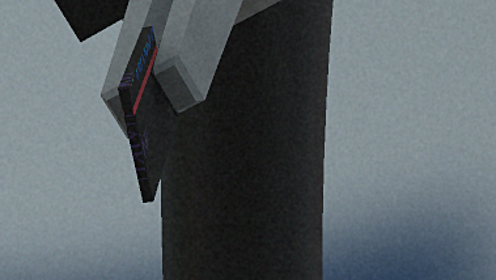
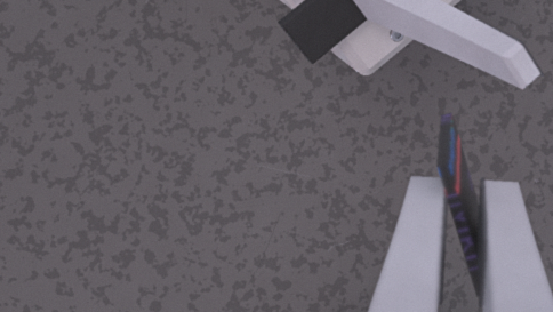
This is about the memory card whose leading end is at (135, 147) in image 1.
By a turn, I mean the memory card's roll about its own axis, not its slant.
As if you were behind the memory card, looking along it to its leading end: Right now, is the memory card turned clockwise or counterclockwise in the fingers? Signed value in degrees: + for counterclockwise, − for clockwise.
+18.9
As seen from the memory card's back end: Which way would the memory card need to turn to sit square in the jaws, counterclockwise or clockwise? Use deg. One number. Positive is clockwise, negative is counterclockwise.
+18.9
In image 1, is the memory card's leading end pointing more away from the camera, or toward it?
toward
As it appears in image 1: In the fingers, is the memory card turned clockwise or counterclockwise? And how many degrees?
18.9° clockwise
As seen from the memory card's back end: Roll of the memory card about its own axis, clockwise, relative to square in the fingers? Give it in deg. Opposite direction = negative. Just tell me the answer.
-18.9
